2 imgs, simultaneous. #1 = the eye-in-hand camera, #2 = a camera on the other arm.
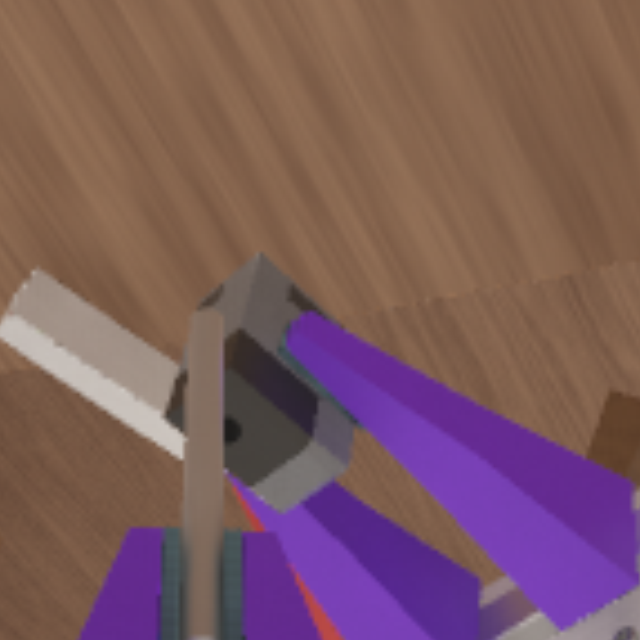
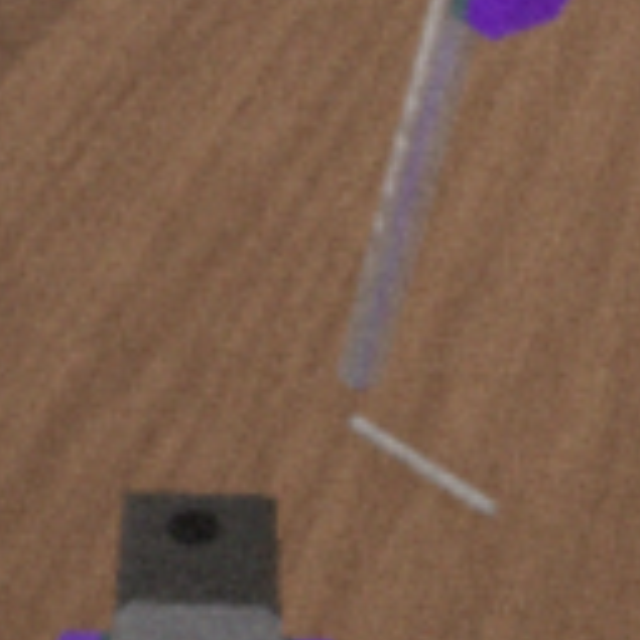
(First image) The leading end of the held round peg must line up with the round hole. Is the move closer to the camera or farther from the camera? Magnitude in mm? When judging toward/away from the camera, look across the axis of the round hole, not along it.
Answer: 21.0 mm farther
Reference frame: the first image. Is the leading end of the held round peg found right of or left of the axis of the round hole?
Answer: left
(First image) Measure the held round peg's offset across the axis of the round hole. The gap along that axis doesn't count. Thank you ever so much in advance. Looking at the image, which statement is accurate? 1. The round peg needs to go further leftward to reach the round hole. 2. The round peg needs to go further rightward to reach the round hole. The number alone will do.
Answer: 2
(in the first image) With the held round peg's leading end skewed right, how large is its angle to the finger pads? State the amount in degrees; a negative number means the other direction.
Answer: 0
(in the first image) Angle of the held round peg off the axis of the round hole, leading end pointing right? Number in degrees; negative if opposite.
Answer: -8
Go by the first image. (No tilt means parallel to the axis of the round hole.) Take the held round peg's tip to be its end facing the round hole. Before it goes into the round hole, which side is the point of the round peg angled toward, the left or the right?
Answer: It's angled toward the left.
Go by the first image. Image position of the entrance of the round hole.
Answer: [224, 429]
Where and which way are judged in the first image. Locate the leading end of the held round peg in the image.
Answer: [207, 320]
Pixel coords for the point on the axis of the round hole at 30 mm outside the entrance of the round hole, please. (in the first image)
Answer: [188, 580]
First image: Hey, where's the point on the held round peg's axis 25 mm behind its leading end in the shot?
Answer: [204, 444]
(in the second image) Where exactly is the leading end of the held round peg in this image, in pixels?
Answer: [359, 377]
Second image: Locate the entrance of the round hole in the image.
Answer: [193, 527]
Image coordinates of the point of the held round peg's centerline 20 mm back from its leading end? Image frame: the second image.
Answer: [404, 207]
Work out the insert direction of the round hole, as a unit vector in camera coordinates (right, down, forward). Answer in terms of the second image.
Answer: [-0.11, 0.89, 0.45]
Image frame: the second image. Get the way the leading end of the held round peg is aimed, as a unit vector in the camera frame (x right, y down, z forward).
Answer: [-0.23, 0.82, 0.52]
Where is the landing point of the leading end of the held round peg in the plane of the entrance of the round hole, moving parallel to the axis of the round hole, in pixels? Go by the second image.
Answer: [355, 422]
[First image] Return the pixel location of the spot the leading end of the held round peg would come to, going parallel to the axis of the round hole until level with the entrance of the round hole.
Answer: [214, 297]
